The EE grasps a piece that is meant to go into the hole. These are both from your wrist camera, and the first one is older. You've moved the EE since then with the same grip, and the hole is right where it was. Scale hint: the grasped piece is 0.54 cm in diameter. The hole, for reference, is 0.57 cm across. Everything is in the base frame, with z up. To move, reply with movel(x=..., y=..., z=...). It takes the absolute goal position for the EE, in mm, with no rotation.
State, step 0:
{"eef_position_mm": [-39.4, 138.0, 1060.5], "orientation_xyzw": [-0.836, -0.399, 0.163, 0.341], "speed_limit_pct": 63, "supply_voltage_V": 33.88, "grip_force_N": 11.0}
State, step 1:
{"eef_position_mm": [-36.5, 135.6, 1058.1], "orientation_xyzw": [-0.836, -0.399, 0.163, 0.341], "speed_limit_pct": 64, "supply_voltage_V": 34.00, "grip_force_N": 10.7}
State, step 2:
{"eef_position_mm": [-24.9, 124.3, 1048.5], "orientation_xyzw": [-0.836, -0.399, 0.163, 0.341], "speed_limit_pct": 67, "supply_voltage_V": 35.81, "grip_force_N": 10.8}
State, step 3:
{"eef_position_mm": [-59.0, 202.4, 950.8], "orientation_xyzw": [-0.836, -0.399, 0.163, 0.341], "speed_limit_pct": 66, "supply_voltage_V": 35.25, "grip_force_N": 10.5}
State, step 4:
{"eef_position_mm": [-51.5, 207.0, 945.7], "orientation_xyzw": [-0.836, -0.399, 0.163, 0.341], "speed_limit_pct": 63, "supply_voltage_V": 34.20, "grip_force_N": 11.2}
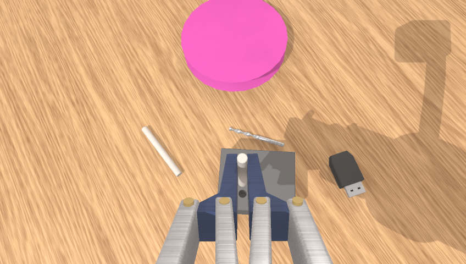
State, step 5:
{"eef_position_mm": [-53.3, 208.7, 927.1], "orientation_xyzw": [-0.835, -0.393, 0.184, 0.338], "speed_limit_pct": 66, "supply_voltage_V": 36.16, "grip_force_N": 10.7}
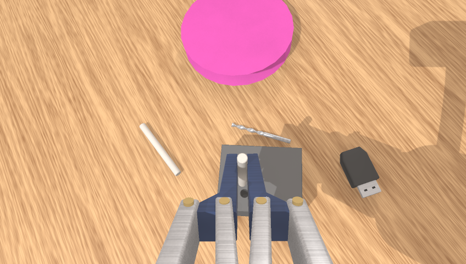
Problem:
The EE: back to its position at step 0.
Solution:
movel(x=-39.4, y=138.0, z=1060.5)
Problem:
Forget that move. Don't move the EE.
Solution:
movel(x=-53.3, y=208.7, z=927.1)
